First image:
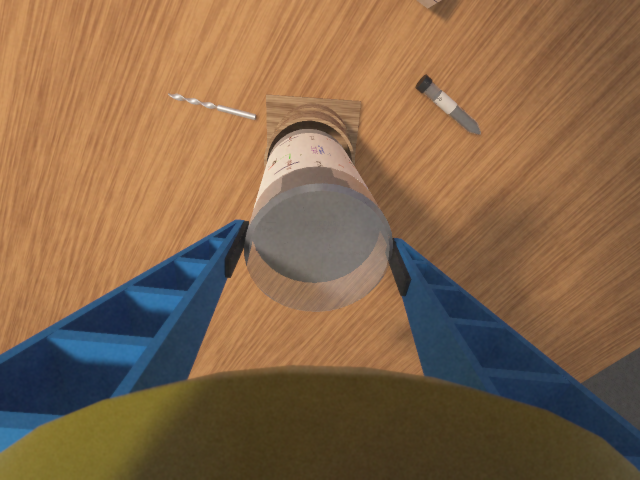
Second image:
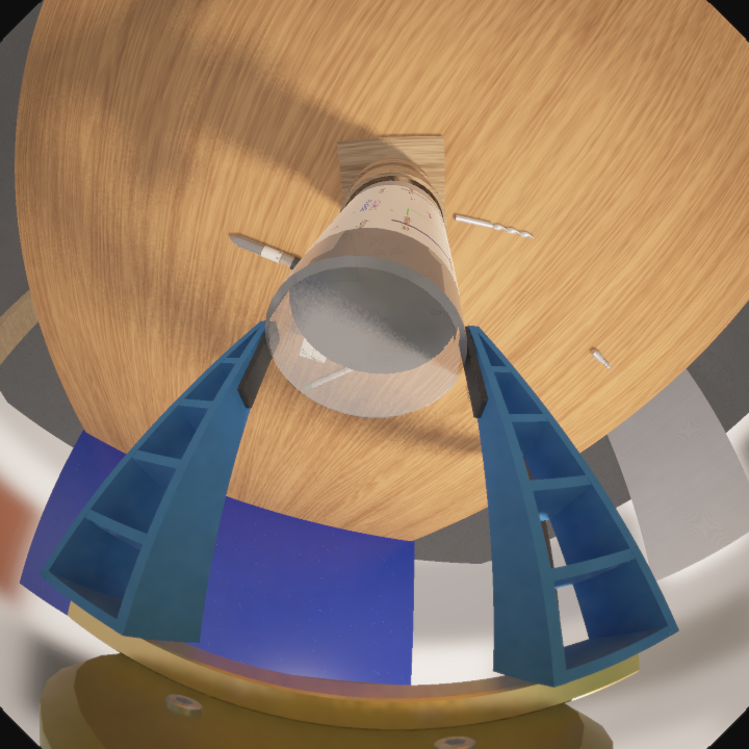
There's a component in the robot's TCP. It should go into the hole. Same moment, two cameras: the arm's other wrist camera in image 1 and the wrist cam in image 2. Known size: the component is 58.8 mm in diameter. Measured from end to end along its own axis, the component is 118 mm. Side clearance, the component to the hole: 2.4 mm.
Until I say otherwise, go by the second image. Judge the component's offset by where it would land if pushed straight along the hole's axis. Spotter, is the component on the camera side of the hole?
Yes
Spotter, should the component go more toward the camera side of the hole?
No
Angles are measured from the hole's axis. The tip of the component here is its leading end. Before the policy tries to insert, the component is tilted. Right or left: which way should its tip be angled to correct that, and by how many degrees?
Left, 4 degrees
